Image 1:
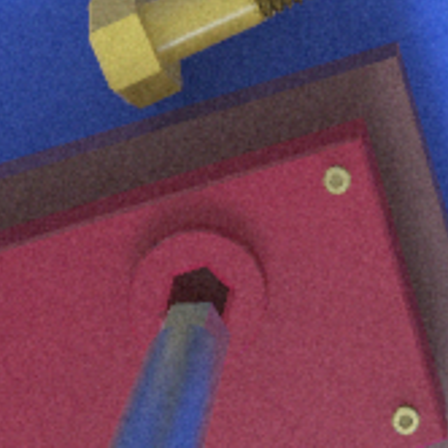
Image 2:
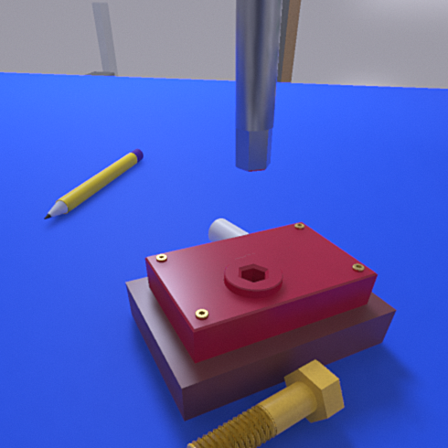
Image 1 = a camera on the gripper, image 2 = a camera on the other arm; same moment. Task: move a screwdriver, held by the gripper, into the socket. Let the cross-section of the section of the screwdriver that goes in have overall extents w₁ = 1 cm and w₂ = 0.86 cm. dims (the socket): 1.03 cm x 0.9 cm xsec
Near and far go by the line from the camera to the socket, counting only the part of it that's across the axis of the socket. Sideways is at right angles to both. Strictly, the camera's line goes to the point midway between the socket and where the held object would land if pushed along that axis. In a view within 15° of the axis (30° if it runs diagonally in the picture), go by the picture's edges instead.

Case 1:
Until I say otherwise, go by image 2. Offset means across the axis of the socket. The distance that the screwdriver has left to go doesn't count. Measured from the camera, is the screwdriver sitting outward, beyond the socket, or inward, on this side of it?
Inward

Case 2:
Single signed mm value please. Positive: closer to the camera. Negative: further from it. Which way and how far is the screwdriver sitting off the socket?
9.4

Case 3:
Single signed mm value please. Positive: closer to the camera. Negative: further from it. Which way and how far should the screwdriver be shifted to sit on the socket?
-9.4

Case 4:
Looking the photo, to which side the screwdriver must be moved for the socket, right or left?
Right

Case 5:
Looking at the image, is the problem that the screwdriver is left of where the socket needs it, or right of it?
It's left of it.

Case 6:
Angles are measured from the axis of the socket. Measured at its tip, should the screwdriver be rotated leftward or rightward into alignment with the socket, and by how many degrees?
Leftward, 2°

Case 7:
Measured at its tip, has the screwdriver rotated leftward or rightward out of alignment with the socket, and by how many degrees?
Rightward, 2°
